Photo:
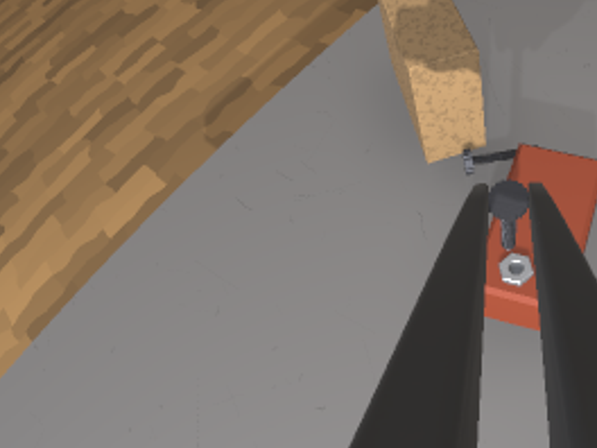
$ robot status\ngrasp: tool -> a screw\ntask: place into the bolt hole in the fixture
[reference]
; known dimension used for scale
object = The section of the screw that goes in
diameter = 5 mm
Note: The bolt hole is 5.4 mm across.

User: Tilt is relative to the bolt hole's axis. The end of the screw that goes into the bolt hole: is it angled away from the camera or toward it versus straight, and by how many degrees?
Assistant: Away from the camera, 6°

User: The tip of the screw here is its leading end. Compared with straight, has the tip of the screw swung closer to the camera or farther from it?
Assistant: farther

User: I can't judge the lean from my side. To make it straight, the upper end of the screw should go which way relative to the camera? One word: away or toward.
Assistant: away

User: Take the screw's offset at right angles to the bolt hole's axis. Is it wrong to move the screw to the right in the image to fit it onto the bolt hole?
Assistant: No

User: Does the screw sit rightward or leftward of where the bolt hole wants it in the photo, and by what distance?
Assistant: Leftward, 2.6 mm
